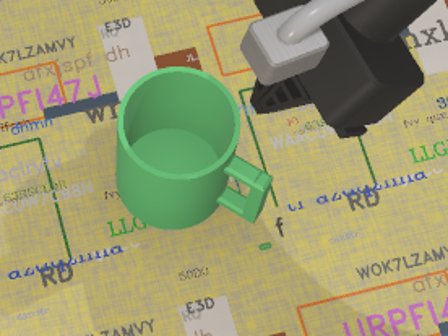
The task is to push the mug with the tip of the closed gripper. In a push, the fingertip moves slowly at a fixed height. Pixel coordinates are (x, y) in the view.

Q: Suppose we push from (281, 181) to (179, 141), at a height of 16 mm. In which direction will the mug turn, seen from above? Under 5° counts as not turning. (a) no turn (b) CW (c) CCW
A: c
